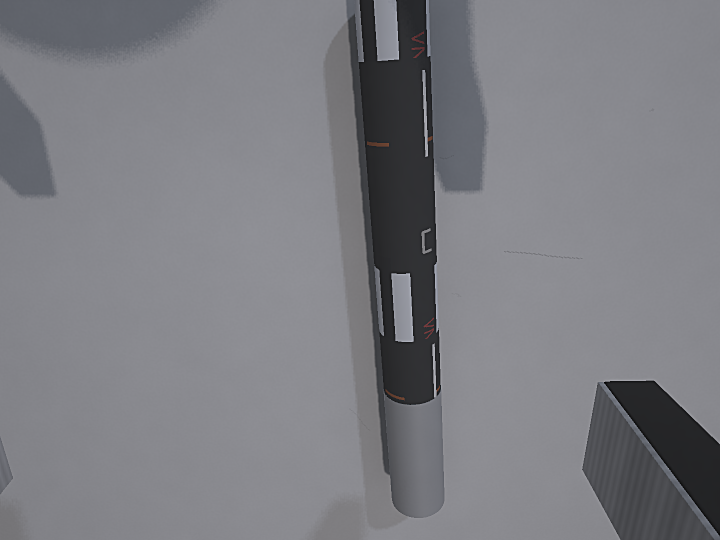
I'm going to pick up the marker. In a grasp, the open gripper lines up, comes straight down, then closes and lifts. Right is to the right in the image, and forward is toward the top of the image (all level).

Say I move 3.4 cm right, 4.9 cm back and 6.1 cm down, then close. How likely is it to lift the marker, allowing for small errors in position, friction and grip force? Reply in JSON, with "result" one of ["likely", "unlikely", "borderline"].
{"result": "likely"}

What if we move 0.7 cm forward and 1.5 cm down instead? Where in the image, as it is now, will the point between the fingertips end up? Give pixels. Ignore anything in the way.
[302, 345]
